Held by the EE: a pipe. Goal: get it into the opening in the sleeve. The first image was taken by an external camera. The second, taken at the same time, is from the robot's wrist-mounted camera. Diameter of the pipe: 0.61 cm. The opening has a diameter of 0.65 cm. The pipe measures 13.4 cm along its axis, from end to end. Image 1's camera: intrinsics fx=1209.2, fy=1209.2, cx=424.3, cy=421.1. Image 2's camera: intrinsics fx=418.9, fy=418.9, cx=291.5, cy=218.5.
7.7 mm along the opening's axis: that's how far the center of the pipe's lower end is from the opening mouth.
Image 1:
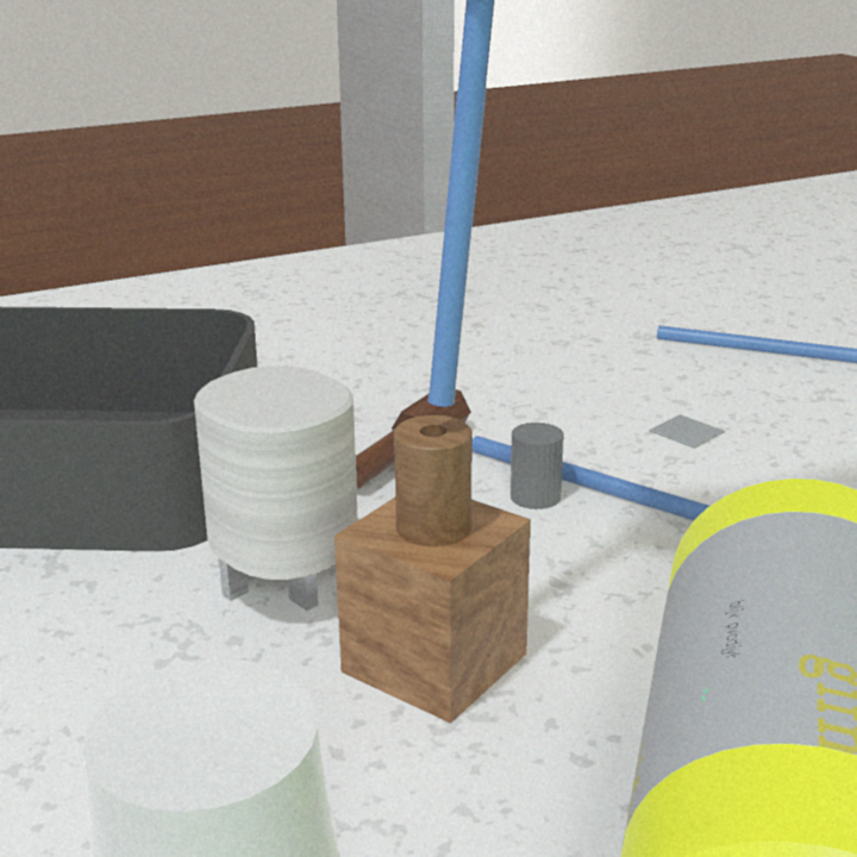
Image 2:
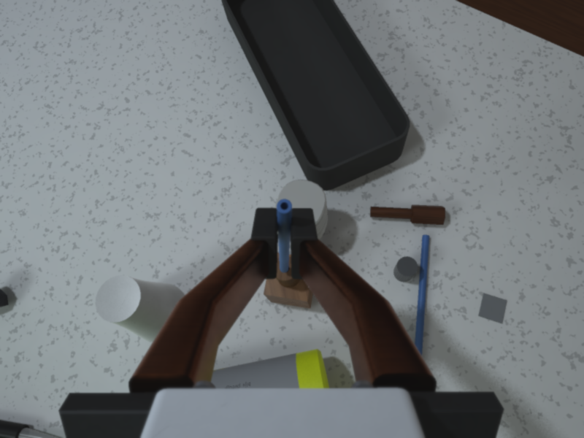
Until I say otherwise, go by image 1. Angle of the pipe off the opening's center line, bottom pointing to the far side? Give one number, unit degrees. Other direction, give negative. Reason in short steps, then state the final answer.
If it were straight, the pipe would be seen about 66° from end-on
It's seen about 71° from end-on
Its top leans 71 - 66 = 5° to the far side, so its bottom points to the near side
Final answer: -5

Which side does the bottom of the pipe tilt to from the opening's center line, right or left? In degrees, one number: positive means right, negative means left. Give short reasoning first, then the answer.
Bottom at [441, 401]
50 mm back along its center line: [462, 184]
If it were straight, that would be at [440, 188]
The difference has a component of 22.2 px right
At about 4.65 px/mm, that's 22.2 / 4.65 = 4.8 mm
Its top leans asin(4.8 / 50) = 6° that way, so its bottom points left
Final answer: -6

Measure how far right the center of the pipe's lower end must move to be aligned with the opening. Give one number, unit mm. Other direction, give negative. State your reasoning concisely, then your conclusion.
Bottom at [441, 401], opening at [433, 430]
Gap along the axis ≈ 7.7 mm
Pushed straight in, it lands at [441, 431]
Its miss has a component of 8.0 px right
Scale that way ≈ 4.28 px/mm
Offset = 8.0 / 4.28 = 1.9 mm
Final answer: -1.9
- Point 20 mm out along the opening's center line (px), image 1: [432, 351]
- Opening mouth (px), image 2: [284, 268]
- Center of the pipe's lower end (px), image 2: [284, 268]
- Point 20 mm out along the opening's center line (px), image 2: [281, 261]
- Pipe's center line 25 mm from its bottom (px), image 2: [284, 261]
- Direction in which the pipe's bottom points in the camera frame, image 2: [-0.02, 0.30, 0.95]
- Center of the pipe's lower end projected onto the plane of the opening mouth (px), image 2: [285, 270]
